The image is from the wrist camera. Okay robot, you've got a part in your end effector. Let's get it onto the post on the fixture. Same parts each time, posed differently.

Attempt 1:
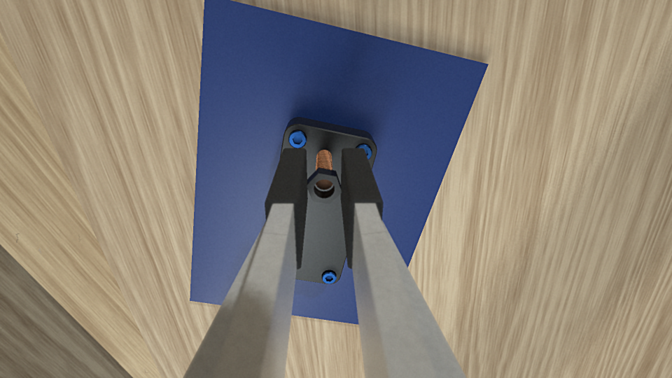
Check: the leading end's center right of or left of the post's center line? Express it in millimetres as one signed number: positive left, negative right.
0.0
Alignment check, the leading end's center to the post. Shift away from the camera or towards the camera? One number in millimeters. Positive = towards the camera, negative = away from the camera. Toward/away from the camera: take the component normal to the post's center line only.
0.0
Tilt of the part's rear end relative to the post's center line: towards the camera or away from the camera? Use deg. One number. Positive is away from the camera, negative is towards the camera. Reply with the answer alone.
0
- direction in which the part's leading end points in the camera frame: [-0.03, -0.42, 0.91]

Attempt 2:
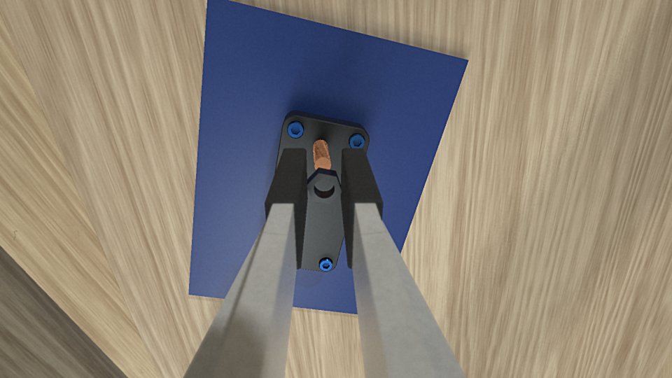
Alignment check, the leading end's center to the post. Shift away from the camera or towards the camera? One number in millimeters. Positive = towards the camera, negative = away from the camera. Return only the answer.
+2.1
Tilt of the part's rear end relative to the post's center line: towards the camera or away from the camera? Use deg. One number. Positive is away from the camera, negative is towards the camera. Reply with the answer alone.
+2
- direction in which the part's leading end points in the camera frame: [-0.03, -0.42, 0.91]

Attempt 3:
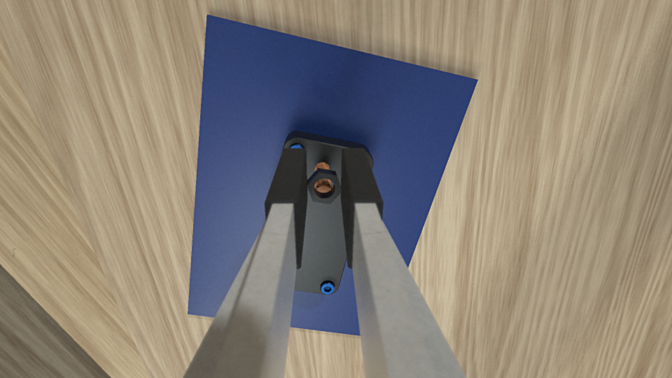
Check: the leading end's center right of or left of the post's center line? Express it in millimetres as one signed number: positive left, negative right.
-0.3
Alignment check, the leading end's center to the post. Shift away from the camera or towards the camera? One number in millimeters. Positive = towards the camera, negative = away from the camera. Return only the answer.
-4.5
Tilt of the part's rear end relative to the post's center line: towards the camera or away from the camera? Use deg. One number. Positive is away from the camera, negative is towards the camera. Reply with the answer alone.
-3
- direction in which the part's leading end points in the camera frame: [-0.08, -0.34, 0.94]

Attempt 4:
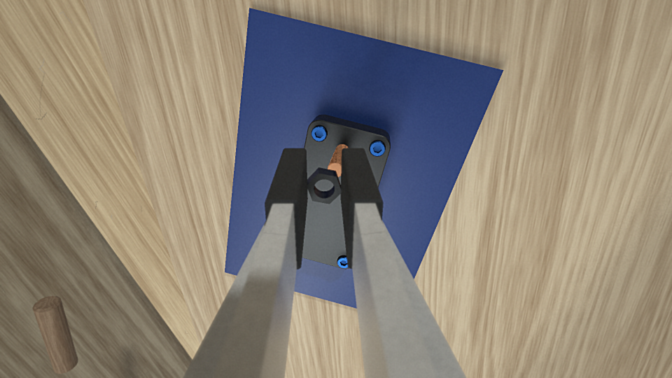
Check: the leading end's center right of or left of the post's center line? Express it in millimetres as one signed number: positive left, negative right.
+2.1
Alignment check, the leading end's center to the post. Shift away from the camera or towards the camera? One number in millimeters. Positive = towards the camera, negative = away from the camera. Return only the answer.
-1.6
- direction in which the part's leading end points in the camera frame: [-0.03, -0.42, 0.91]

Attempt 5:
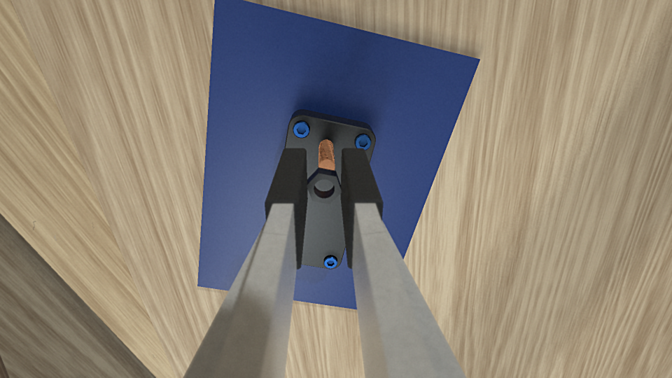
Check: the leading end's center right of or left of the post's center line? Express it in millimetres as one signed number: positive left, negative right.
+0.9
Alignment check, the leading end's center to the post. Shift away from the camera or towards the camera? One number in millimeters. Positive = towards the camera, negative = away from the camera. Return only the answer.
+1.1
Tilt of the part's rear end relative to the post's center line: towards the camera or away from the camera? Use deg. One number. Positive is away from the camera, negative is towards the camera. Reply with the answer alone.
0
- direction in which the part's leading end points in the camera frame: [-0.03, -0.42, 0.91]

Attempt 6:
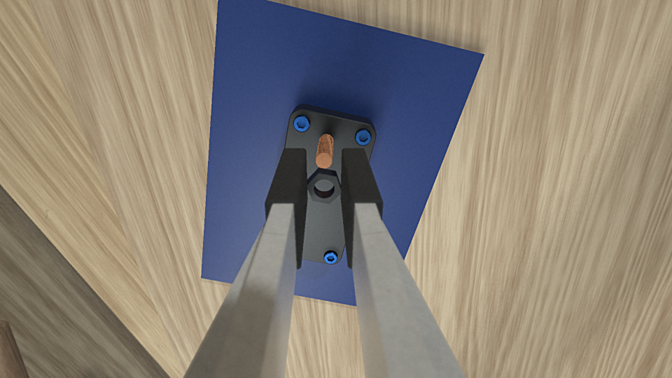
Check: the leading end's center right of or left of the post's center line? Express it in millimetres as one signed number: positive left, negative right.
-0.9
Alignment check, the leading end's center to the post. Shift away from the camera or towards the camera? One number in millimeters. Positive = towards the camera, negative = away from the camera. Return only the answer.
+3.1
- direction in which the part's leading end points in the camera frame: [-0.03, -0.42, 0.91]

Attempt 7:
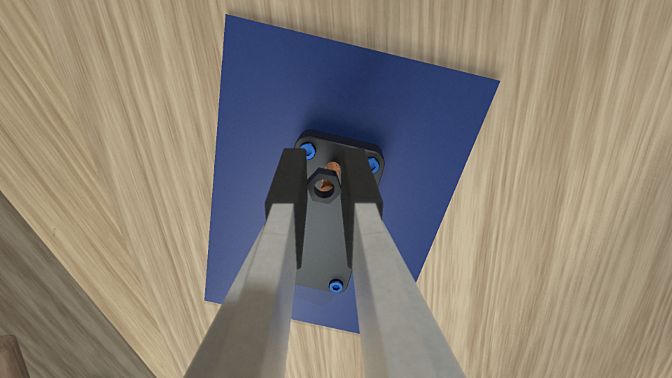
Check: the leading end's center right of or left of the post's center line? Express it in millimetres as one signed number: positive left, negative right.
+2.0
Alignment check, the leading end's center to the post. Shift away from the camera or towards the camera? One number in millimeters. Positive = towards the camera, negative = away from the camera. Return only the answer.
-4.7
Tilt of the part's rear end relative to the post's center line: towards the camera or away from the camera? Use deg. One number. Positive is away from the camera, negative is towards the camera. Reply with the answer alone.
0
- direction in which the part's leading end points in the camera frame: [-0.03, -0.42, 0.91]

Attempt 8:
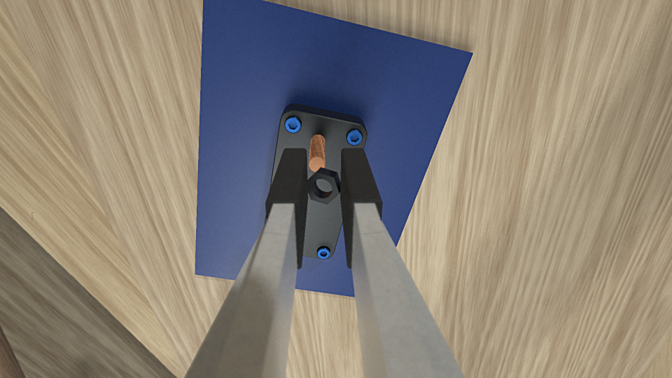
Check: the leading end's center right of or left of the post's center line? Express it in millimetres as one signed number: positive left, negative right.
-3.1
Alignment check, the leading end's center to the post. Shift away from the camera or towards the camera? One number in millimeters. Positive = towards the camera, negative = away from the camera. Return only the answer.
+0.8
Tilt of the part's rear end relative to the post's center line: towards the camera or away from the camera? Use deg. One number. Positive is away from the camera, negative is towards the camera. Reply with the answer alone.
-4
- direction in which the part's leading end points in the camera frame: [0.23, -0.39, 0.89]
